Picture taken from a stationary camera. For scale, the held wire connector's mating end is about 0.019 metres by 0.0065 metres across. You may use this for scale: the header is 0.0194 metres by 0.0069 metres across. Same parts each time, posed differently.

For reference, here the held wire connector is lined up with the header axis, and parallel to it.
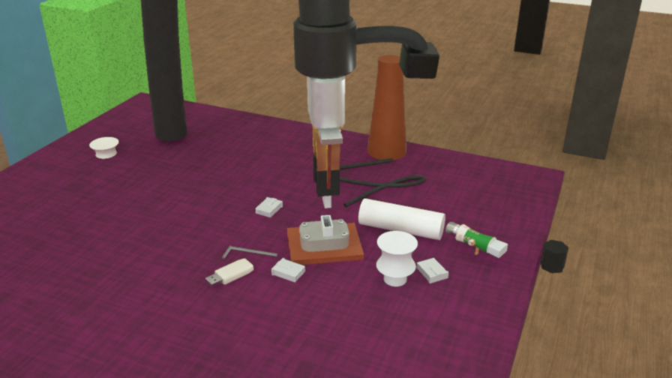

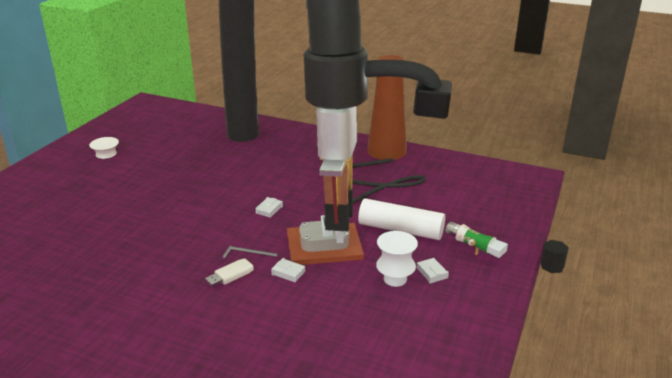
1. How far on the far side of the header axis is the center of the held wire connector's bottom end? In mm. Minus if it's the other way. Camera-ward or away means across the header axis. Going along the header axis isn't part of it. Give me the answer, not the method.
-31
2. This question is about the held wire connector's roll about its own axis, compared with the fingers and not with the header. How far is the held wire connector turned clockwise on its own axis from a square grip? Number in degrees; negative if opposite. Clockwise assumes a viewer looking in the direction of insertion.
-14
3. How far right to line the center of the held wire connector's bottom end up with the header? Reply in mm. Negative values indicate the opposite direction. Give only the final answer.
-12
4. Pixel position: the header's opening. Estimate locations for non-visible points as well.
x=326, y=221
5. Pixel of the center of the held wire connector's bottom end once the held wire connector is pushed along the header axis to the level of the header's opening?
x=339, y=239
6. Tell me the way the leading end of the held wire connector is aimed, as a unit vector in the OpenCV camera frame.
[-0.02, 0.81, 0.58]

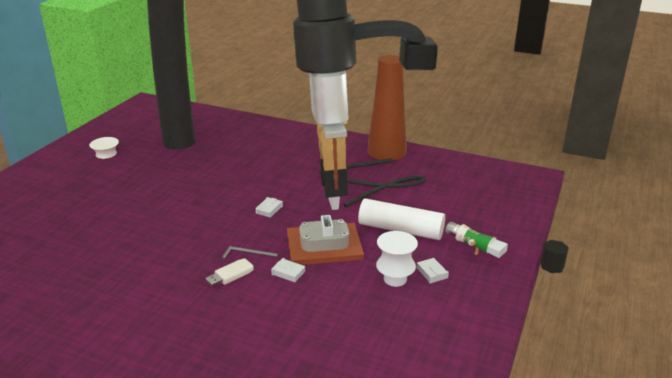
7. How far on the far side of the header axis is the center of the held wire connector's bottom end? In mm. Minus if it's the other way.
+1
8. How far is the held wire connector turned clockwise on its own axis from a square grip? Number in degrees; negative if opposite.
-5
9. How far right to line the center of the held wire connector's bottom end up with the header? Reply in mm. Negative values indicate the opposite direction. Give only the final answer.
-7
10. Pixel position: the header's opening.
x=326, y=221
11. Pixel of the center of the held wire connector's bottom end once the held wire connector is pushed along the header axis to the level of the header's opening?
x=333, y=220
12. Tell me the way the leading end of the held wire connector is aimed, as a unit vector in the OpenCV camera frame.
[-0.07, 0.78, 0.62]
